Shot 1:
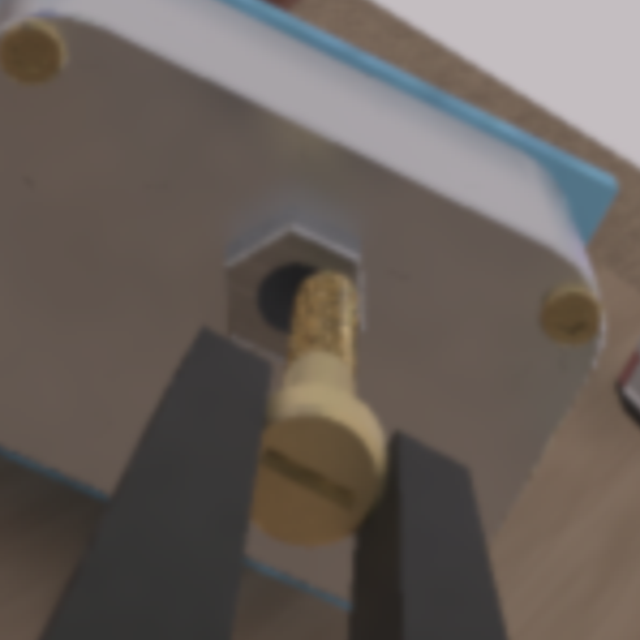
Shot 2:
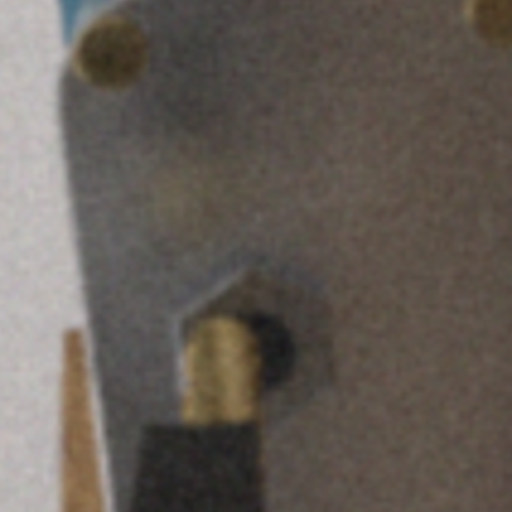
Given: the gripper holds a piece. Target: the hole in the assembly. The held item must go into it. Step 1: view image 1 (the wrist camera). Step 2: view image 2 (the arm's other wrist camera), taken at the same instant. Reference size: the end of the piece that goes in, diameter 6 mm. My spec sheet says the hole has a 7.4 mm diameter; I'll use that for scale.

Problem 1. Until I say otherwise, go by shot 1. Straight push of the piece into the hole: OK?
Not yet. Swing the piece's rear end 3° to the right and 4° away from the viewer, pivoting on its tip. Shift the piece 3 mm to the left and 1 mm away from the viewer. Then slide it straight in.
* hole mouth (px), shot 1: [294, 298]
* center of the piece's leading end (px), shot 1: [328, 301]
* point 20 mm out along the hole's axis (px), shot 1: [294, 387]
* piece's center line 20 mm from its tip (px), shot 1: [320, 376]
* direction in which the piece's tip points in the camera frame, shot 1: [-0.02, -0.18, 0.98]
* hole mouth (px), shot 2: [255, 353]
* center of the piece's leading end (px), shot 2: [223, 351]
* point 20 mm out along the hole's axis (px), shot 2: [269, 461]
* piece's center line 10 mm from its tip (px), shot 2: [222, 412]
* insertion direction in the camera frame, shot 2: [0.01, -0.15, 0.99]
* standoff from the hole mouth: 4 mm
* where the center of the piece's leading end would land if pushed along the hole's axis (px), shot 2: [221, 332]
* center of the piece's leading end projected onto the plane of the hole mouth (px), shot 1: [327, 285]

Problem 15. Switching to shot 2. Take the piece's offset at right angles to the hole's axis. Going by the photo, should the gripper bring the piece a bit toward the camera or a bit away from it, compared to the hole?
A bit away from the camera, 2 mm.

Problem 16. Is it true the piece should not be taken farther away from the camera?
No
